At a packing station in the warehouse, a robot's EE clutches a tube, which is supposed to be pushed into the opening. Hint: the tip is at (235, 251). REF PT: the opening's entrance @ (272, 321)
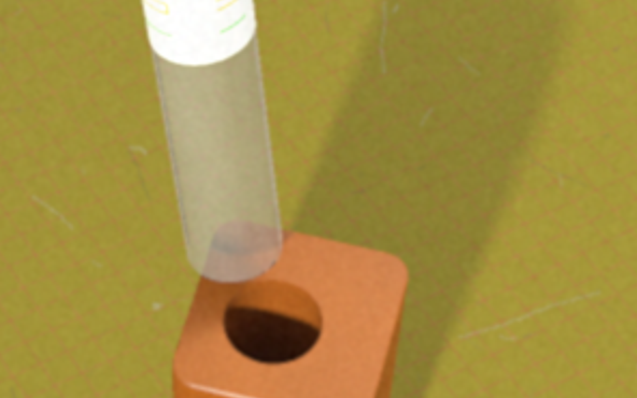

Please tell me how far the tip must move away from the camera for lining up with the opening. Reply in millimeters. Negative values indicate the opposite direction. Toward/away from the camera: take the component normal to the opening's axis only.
-14.7

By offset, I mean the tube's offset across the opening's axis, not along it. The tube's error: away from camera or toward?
Away from the camera.

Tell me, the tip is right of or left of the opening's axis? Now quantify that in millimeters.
left, 9.2 mm

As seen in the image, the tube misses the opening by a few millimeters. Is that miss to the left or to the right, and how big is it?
To the left, 9.2 mm

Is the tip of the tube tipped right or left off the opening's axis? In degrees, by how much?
right, 8 deg

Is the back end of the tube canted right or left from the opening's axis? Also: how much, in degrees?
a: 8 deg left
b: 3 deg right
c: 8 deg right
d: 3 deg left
a

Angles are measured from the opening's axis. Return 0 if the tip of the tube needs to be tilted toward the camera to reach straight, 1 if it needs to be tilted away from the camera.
1

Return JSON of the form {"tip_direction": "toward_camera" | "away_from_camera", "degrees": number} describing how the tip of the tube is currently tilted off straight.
{"tip_direction": "toward_camera", "degrees": 11}

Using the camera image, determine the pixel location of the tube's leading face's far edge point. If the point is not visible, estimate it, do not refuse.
(237, 221)

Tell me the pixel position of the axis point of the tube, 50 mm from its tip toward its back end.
(209, 78)

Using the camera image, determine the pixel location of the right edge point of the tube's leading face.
(278, 248)

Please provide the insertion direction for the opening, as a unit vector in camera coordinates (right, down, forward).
[0.00, 0.43, 0.90]

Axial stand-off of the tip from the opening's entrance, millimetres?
6.0 mm

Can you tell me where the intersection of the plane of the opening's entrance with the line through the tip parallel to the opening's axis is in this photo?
(234, 266)
